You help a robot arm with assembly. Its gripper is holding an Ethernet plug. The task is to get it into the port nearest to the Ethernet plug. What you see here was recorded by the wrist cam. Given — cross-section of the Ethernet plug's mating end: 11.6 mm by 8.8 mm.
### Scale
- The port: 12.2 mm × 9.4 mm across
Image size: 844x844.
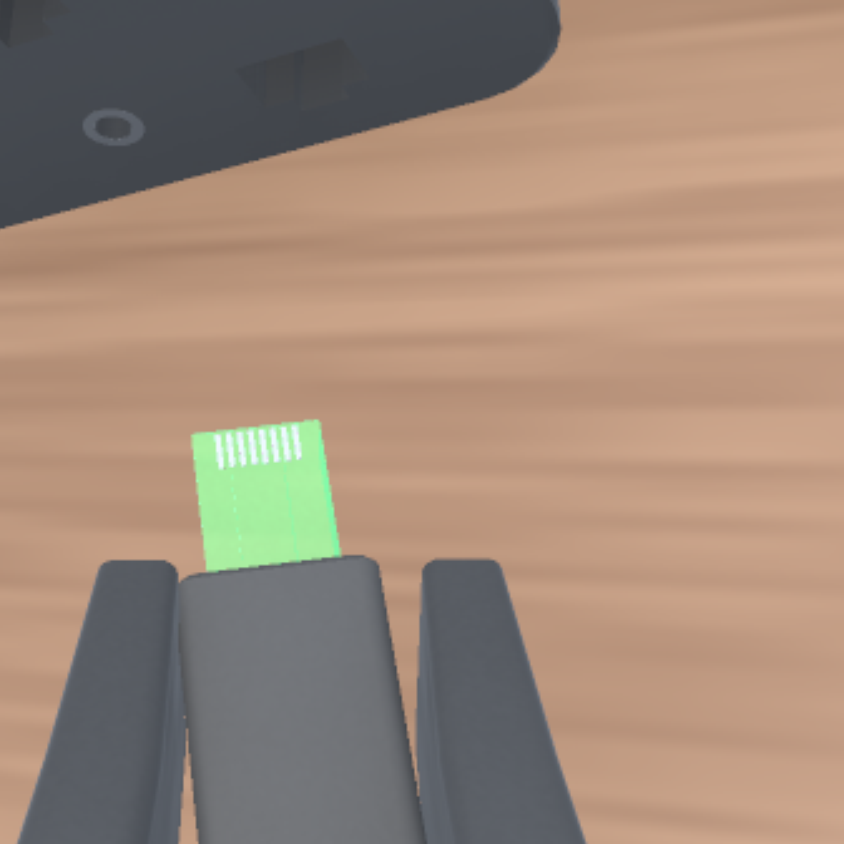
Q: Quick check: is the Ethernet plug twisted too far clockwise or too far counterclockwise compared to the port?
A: clockwise

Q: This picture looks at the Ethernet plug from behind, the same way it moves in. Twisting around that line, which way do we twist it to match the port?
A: Counterclockwise.

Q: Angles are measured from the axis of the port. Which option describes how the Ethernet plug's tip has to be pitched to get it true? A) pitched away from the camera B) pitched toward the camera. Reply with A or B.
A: B

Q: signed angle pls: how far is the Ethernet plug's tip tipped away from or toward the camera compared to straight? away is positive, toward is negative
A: +5°

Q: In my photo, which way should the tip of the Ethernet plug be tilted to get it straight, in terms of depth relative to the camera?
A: Toward the camera

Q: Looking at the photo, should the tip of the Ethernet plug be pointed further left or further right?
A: It should be pointed further right.

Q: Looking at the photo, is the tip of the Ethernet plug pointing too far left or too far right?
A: It's pointing too far left.

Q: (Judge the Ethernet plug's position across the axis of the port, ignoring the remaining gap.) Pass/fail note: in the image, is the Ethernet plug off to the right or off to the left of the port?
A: Off to the left

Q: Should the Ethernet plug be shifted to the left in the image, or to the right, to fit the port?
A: It should be shifted to the right.
